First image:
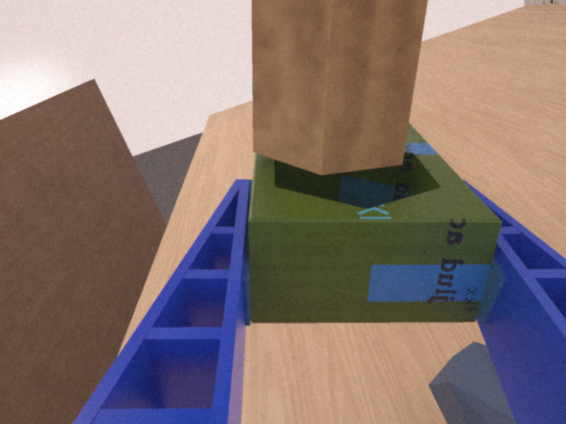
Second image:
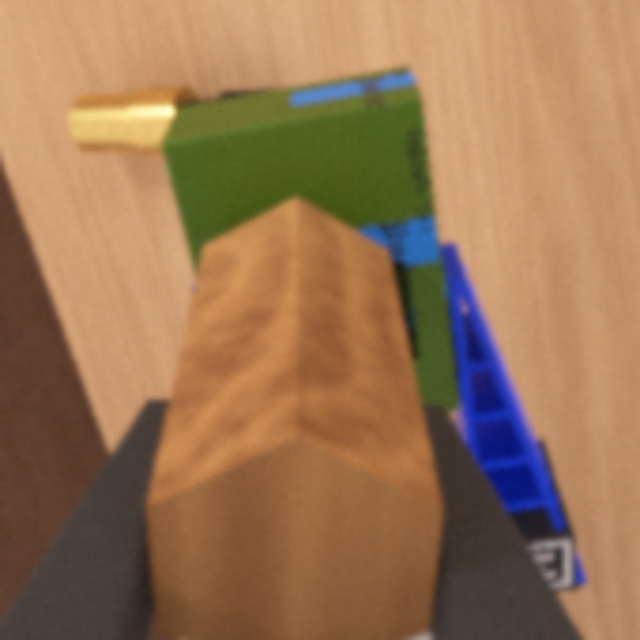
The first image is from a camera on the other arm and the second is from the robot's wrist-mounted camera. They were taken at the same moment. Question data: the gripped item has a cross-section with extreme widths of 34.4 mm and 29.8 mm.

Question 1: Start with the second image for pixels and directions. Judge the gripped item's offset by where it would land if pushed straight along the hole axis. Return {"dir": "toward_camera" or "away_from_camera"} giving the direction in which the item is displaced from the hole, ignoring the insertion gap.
{"dir": "toward_camera"}
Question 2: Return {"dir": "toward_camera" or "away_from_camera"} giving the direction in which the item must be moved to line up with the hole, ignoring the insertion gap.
{"dir": "away_from_camera"}
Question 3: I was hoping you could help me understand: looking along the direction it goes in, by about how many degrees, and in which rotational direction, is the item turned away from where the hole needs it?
11° clockwise
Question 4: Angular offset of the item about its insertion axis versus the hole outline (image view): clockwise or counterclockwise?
clockwise
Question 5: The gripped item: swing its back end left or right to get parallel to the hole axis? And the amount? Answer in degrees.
1 degree left
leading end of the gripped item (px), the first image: (329, 143)
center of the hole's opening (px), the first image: (350, 168)
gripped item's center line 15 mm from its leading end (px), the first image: (334, 72)
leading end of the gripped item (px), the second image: (294, 295)
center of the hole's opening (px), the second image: (324, 325)
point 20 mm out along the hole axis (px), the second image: (326, 386)
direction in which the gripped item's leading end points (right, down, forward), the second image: [0.00, -0.49, 0.87]
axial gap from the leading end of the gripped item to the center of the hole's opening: 3 mm
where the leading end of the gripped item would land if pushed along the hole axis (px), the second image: (295, 288)
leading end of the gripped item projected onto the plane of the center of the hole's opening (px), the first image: (328, 155)
